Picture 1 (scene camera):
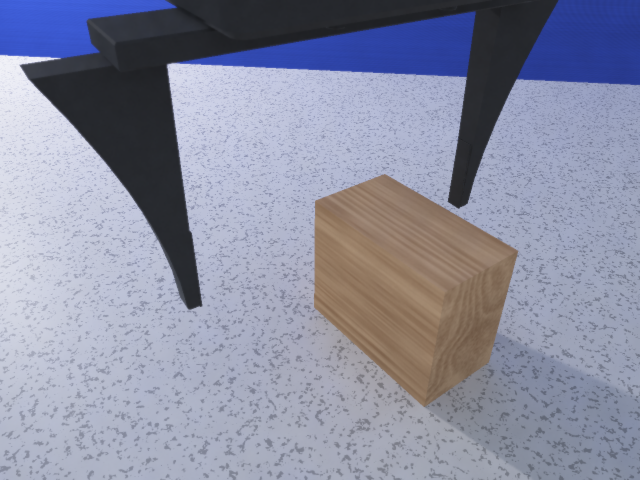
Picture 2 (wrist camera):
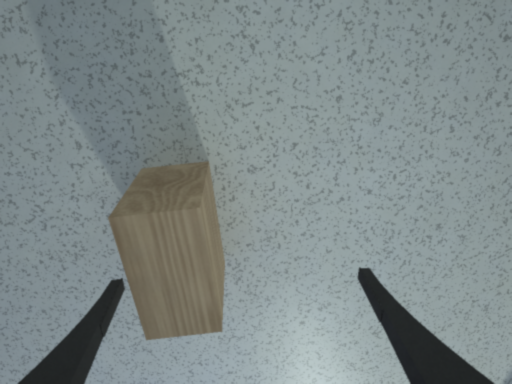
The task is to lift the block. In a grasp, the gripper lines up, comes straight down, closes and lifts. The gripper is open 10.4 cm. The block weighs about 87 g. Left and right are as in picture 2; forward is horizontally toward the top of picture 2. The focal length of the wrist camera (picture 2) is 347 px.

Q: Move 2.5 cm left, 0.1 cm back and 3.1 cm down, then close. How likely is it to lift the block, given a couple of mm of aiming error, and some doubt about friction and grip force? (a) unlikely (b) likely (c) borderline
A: b

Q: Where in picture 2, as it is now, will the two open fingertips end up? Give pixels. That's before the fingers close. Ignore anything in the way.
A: (92, 246) and (293, 238)

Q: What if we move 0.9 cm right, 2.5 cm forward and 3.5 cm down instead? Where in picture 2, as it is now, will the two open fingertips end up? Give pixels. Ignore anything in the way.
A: (155, 197) and (360, 190)

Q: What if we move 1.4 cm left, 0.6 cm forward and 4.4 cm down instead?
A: (118, 221) and (308, 214)
